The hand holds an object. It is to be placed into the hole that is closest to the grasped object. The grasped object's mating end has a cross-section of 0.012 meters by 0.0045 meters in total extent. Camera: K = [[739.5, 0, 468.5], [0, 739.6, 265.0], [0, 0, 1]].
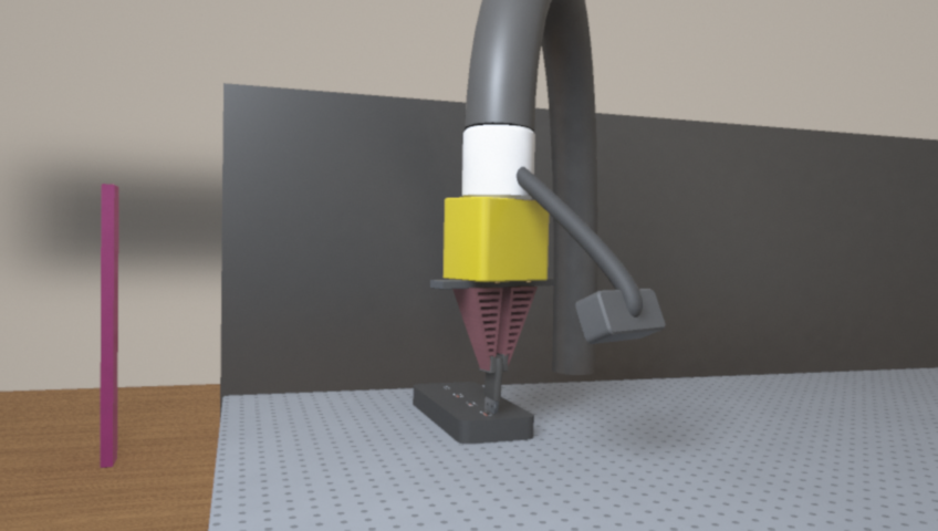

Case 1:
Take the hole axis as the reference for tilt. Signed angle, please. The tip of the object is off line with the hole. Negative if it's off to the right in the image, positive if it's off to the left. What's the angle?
3°
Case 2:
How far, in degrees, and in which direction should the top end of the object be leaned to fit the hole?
3° to the left
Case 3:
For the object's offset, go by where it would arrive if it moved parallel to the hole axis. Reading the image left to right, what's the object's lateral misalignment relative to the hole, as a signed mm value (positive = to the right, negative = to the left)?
+4 mm
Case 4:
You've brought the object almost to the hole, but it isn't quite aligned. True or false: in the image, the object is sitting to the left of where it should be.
False
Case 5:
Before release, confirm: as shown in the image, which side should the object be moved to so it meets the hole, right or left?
Left
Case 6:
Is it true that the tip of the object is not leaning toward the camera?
Yes
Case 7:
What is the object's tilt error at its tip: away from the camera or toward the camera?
The tip is off by 10° away from the camera.
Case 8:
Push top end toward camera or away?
away
